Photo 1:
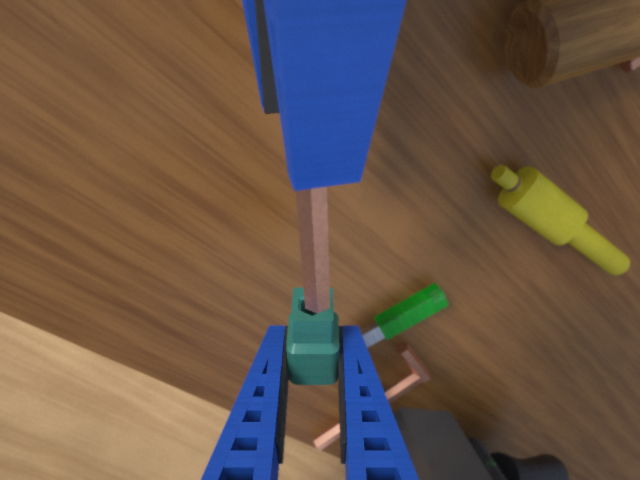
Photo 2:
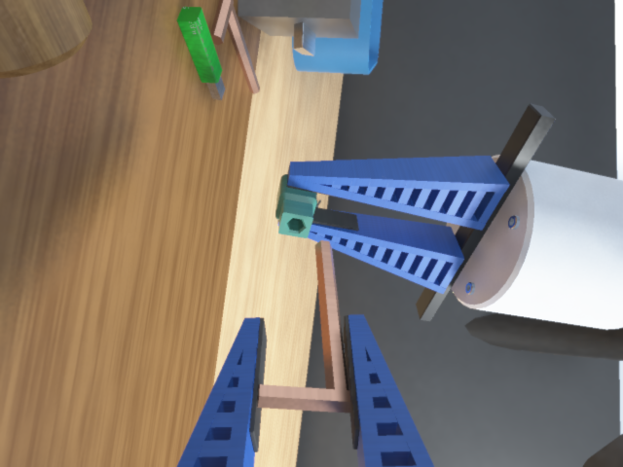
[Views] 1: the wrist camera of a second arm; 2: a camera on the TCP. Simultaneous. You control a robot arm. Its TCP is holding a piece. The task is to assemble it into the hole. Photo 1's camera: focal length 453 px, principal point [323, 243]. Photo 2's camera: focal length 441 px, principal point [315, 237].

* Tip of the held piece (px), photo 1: [317, 303]
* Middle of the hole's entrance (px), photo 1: [312, 303]
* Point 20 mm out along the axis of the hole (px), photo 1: [310, 235]
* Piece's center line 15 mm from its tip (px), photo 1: [314, 248]
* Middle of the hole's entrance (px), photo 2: [295, 225]
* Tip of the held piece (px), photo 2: [323, 245]
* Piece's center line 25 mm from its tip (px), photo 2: [329, 304]
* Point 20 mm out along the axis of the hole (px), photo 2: [294, 265]
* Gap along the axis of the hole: 10 mm
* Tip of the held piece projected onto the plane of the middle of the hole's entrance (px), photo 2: [322, 227]
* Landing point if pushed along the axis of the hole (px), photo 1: [318, 335]
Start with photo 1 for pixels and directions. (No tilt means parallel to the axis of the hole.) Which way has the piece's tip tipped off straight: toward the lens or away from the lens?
Away from the lens, by 2°.
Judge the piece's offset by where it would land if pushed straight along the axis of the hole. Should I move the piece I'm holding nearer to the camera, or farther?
I should move it farther.
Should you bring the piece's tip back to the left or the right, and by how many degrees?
The left, 2°
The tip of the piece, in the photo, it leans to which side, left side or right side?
right
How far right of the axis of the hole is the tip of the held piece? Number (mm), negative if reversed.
1
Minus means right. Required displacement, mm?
1 mm
